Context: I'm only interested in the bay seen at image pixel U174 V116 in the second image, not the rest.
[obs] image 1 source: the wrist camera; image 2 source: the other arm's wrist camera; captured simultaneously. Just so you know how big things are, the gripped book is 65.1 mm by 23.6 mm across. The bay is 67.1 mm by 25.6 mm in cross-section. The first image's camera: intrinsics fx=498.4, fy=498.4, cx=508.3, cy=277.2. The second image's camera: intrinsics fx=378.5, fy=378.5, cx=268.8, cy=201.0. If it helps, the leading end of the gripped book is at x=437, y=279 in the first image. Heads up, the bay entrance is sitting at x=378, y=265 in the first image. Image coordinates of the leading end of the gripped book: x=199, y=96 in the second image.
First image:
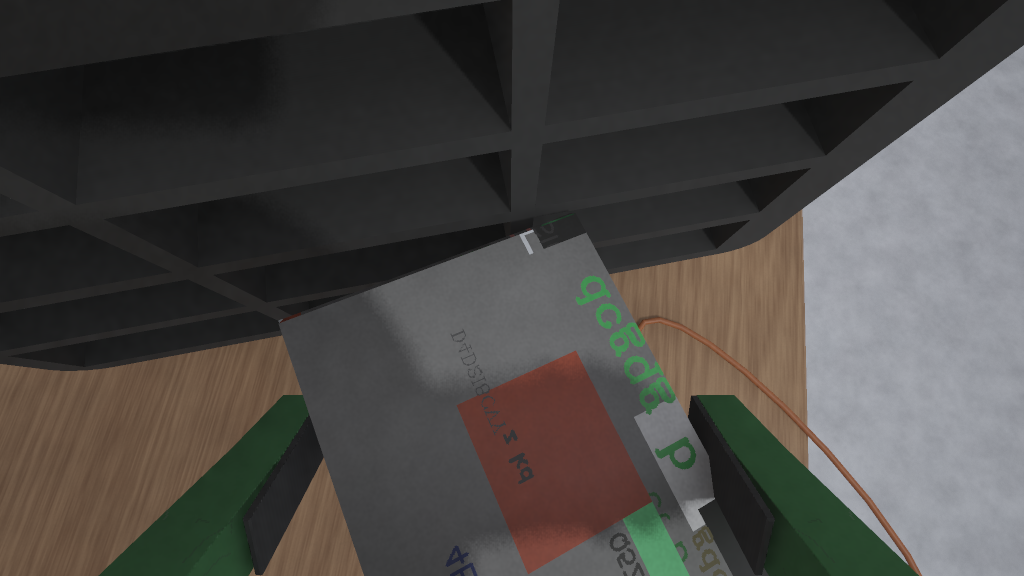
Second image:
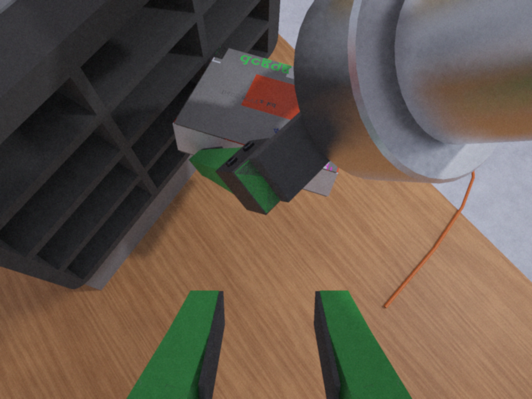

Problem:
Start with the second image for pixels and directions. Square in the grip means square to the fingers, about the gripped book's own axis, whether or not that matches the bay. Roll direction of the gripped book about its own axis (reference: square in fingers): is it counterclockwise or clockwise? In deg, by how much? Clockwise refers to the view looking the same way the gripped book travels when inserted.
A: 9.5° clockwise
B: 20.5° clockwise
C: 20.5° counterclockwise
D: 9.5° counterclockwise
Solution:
A
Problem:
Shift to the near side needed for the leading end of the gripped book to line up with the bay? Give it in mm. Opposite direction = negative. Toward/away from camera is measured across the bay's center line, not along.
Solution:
-2.2
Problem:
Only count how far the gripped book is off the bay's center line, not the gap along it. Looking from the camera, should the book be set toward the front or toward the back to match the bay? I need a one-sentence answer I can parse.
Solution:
It should be set toward the back.
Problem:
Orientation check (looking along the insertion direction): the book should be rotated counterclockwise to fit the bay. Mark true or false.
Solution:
True
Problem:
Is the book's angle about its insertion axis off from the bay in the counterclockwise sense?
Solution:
No.
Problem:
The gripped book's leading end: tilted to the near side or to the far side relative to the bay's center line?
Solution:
near side
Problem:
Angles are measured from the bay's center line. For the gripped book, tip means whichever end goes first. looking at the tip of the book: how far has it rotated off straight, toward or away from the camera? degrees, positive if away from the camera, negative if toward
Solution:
-6.1°
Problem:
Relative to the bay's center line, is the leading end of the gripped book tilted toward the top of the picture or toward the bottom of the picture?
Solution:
down
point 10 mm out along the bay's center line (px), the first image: x=383, y=303
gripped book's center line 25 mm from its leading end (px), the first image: x=482, y=380
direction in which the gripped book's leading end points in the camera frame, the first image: [-0.42, -0.87, 0.26]
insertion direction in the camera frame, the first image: [-0.19, -0.94, 0.28]
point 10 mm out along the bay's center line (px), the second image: x=187, y=124
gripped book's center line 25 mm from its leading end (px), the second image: x=240, y=108
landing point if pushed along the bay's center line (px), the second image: x=186, y=89
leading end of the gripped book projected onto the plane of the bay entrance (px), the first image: x=431, y=241
